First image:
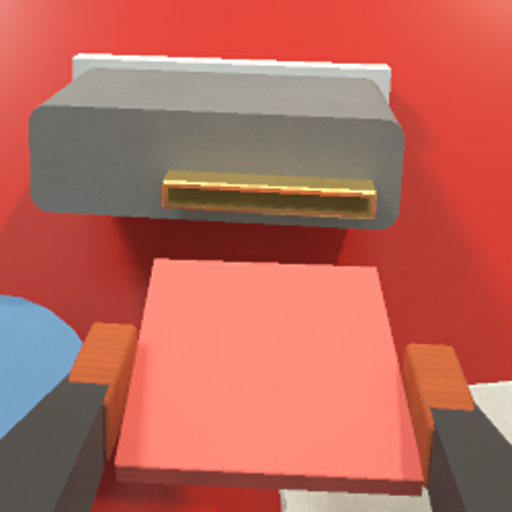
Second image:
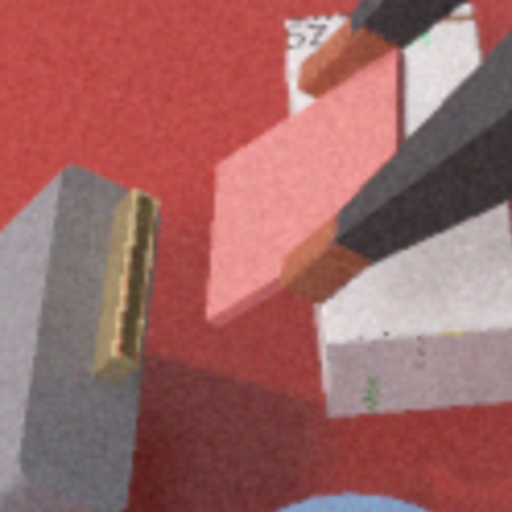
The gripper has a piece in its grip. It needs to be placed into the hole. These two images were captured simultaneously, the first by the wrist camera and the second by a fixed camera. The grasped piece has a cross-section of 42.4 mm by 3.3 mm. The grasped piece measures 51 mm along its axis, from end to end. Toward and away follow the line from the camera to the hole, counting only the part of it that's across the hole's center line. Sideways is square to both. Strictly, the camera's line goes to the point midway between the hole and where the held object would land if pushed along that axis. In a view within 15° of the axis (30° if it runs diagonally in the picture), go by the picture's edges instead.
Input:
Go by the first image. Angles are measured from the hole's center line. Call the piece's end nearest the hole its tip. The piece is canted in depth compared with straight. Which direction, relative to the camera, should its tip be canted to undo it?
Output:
Away from the camera
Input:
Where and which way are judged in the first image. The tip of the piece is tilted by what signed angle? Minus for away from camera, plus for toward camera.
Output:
+11°
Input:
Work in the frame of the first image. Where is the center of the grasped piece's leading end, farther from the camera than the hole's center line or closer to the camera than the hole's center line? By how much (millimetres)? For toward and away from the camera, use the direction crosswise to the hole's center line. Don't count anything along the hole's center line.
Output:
farther, 7.7 mm
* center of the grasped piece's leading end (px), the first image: (264,269)
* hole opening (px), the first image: (267,200)
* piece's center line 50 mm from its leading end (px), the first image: (267,475)
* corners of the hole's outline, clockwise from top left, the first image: (168,187), (370,197), (369,213), (167,203)
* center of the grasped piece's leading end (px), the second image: (217,244)
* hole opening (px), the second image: (137,275)
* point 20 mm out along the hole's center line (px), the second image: (188,227)
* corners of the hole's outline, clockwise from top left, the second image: (139,193), (153,200), (134,360), (119,353)
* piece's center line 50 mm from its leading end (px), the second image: (397,131)
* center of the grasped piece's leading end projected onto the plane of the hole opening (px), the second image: (168,289)
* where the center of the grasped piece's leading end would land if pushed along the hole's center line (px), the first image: (266,234)
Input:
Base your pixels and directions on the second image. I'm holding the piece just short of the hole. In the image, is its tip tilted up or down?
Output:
Up
